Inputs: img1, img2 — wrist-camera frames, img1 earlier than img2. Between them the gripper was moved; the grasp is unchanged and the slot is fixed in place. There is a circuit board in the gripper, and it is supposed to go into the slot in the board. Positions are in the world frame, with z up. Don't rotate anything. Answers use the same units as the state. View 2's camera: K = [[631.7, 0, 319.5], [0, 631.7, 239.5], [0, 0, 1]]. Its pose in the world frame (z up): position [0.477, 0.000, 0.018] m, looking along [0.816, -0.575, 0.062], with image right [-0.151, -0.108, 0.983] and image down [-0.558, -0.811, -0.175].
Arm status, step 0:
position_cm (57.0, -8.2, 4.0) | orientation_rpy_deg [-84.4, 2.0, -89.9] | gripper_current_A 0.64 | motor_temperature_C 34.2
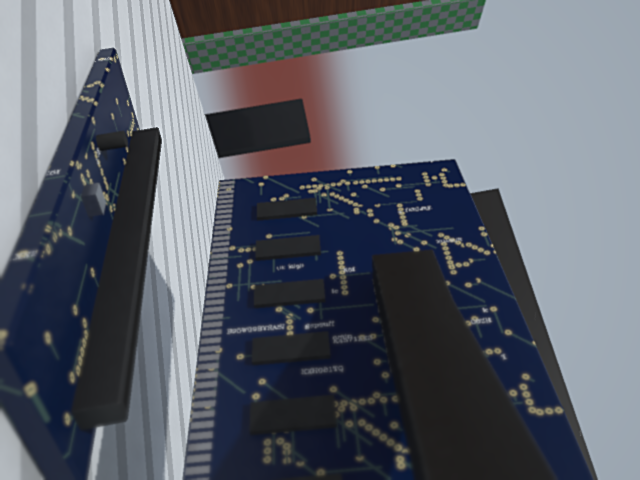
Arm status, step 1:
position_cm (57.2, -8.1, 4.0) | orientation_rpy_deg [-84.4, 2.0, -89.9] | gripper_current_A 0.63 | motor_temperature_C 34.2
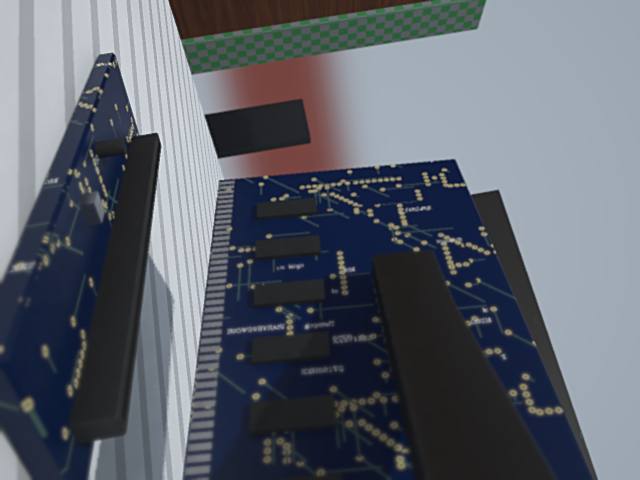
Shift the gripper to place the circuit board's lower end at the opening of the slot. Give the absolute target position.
(59.0, -7.3, 3.0)
